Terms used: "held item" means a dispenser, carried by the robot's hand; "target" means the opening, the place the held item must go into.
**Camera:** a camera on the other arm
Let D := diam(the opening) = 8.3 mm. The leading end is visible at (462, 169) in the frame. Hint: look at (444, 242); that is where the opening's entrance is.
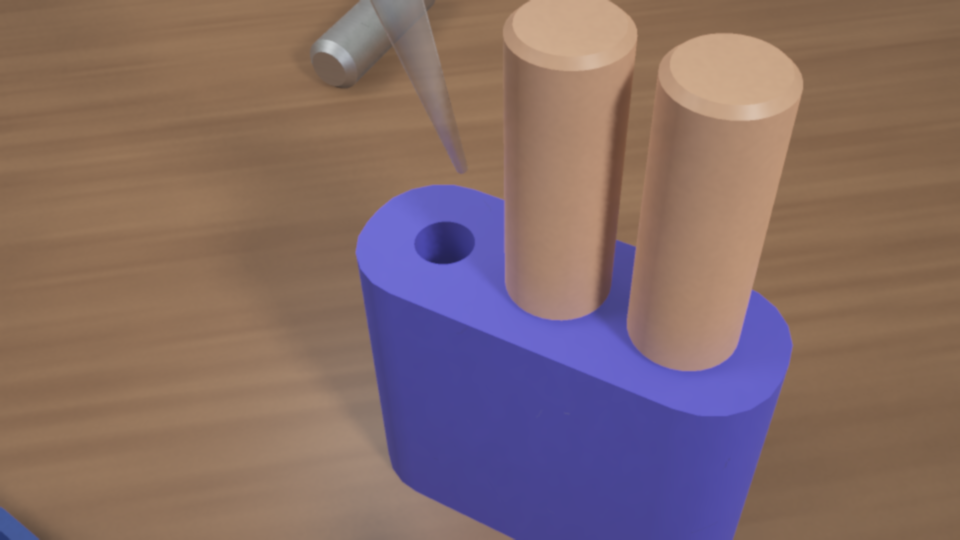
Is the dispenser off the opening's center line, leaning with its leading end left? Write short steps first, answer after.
Leading end at (462, 169)
20 mm back along its center line: (417, 52)
If it were straight, that would be at (455, 36)
The difference has a component of 39.2 px left
At about 8.79 px/mm, that's 39.2 / 8.79 = 4.5 mm
Its top leans asin(4.5 / 20) = 13° that way, so its leading end points right
Answer: No
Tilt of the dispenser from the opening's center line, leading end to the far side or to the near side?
Far side
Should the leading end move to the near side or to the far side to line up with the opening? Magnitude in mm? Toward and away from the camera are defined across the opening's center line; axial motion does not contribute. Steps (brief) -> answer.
Leading end at (462, 169), opening at (444, 242)
Gap along the axis ≈ 11.6 mm
Pushed straight in, it lands at (465, 233)
Its miss has a component of 7.9 px to the far side
Scale that way ≈ 5.14 px/mm
Offset = 7.9 / 5.14 = 1.5 mm
Answer: 1.5 mm to the near side
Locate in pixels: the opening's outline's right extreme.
(475, 240)
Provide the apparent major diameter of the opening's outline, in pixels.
61
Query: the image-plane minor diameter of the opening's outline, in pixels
43
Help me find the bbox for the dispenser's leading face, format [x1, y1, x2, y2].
[456, 164, 468, 173]
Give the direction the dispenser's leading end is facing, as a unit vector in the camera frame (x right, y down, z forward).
[0.24, 0.58, 0.77]
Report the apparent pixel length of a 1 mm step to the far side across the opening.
5.2
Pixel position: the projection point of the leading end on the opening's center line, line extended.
(440, 178)
